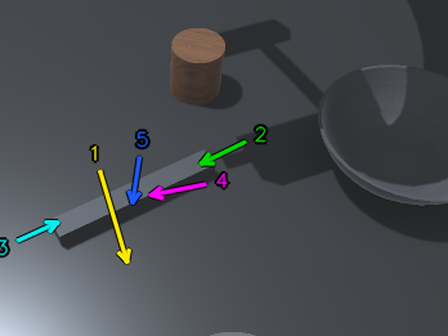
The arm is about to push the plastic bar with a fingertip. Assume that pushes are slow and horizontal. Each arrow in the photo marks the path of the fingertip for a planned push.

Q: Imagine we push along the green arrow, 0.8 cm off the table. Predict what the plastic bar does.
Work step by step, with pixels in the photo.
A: The push goes from (244, 142) to (201, 163).
In the photo, it goes mostly left.
The center of mass is at (135, 196).
The push's line passes through the center of mass.
Pushing left, through the center of mass, slides it with almost no turn.
Answer: It slides along with almost no turn.
